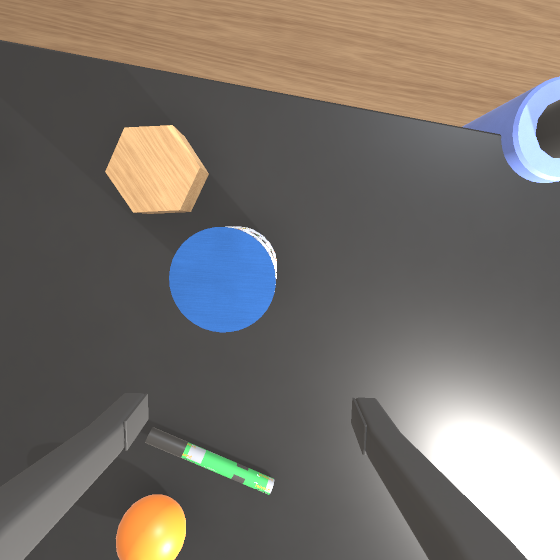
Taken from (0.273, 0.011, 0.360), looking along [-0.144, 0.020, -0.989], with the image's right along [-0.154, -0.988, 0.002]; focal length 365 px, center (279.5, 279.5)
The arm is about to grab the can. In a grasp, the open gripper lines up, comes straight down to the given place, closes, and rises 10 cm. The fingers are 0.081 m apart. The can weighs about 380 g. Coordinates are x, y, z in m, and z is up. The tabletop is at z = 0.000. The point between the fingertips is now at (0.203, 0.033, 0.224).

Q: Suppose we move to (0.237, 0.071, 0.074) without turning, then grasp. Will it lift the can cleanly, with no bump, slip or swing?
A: No

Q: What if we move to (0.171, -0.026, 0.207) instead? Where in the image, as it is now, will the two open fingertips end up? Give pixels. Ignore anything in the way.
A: (303, 435) and (481, 439)

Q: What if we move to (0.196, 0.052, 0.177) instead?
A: (146, 381) and (300, 384)
